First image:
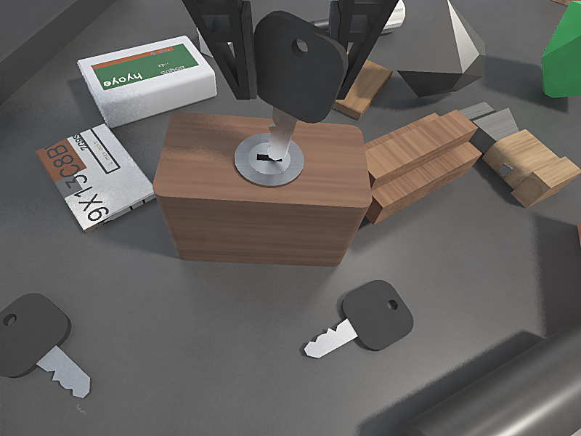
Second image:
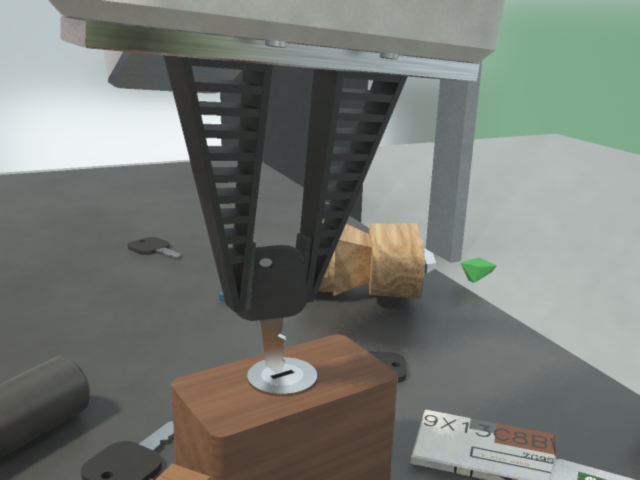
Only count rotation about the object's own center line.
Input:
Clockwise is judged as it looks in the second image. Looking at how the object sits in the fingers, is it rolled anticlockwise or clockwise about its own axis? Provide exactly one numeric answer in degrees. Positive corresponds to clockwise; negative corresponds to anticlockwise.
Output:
27
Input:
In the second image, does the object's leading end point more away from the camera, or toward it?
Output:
away
